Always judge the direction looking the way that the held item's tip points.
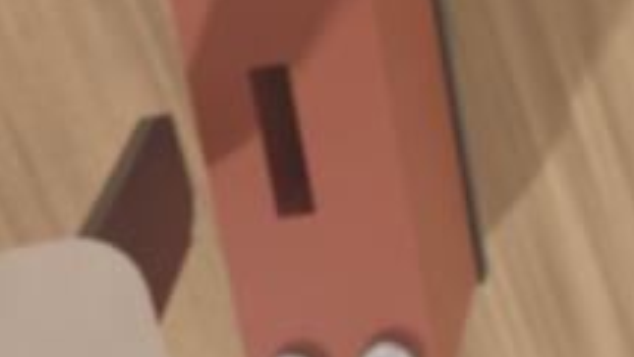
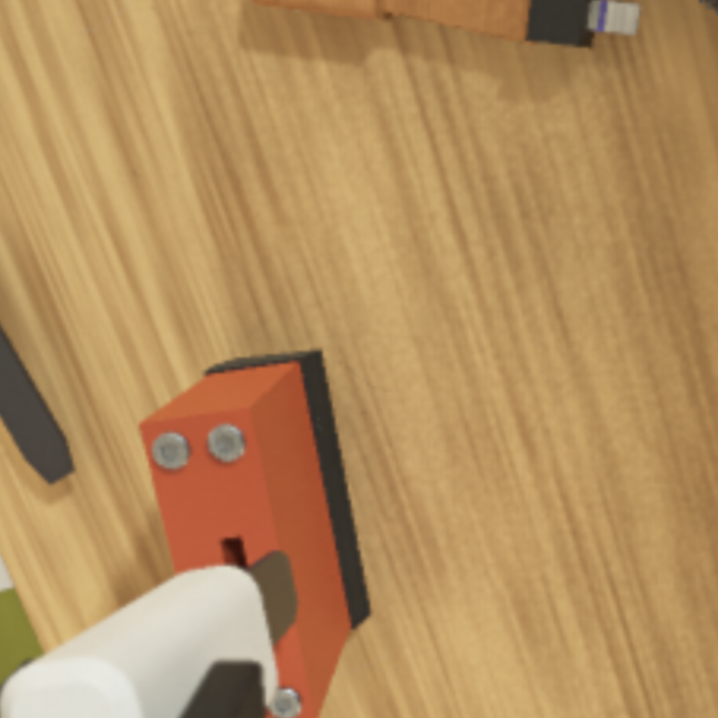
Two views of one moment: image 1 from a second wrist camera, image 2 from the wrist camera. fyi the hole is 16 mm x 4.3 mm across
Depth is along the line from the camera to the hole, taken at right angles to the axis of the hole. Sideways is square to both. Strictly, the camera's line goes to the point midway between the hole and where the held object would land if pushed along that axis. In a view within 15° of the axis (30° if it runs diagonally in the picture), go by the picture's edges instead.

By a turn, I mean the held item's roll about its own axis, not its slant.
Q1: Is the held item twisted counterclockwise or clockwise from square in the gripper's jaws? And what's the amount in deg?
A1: 10 degrees counterclockwise
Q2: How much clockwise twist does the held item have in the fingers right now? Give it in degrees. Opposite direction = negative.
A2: -10
